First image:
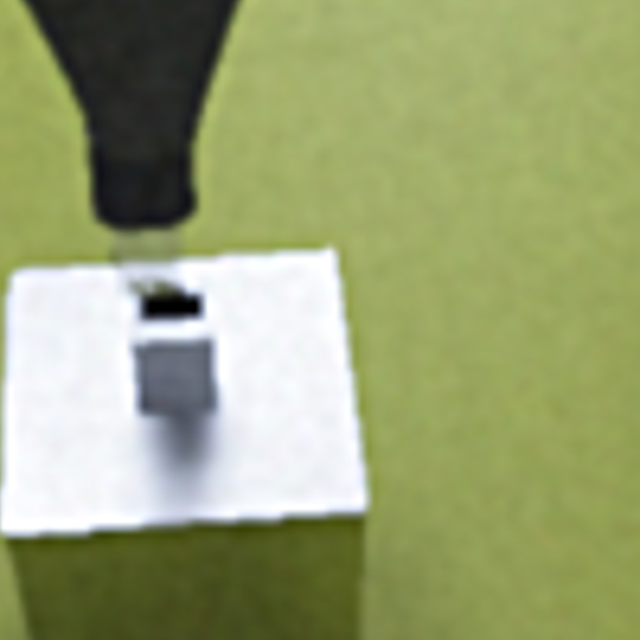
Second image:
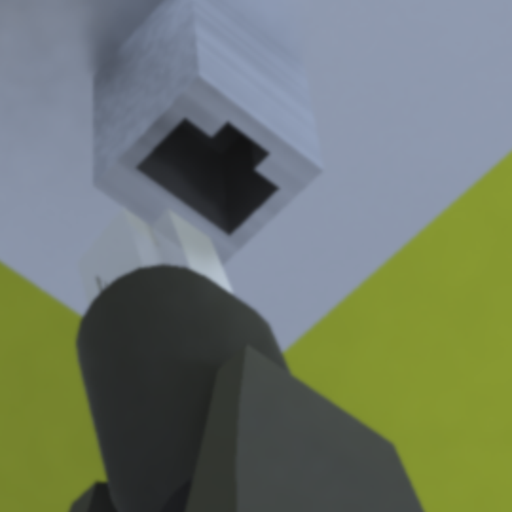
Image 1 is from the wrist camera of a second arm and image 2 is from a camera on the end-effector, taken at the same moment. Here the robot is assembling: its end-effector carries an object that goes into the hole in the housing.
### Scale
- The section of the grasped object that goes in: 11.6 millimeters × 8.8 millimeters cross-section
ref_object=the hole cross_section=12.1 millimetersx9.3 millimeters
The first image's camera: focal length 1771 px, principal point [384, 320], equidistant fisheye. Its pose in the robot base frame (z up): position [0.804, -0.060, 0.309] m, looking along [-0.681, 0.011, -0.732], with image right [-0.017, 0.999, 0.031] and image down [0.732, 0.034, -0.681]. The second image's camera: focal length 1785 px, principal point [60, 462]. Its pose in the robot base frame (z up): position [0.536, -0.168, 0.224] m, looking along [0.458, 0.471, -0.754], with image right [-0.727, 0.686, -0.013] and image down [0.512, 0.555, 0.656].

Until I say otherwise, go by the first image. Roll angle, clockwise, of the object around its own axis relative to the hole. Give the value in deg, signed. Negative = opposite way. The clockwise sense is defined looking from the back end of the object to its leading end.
0
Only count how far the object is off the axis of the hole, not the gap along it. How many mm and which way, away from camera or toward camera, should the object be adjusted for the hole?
5.2 mm away from the camera.
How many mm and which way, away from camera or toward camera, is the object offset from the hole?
5.2 mm toward the camera.
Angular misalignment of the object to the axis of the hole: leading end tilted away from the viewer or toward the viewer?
Toward
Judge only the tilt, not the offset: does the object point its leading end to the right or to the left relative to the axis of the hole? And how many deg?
1 deg left
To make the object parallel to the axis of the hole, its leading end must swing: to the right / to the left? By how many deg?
1 deg right
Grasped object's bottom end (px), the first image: [149, 284]
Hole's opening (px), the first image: [170, 308]
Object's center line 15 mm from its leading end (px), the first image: [144, 211]
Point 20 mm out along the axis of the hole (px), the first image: [164, 227]
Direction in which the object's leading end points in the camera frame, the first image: [-0.02, 0.81, 0.59]
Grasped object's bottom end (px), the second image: [149, 267]
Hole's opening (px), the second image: [207, 178]
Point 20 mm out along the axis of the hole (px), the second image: [219, 303]
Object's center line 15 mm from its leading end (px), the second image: [176, 348]
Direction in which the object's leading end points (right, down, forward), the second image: [-0.11, -0.54, 0.83]
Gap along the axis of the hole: 11.7 mm
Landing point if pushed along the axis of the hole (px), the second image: [146, 196]
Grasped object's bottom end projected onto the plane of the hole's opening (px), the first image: [154, 330]
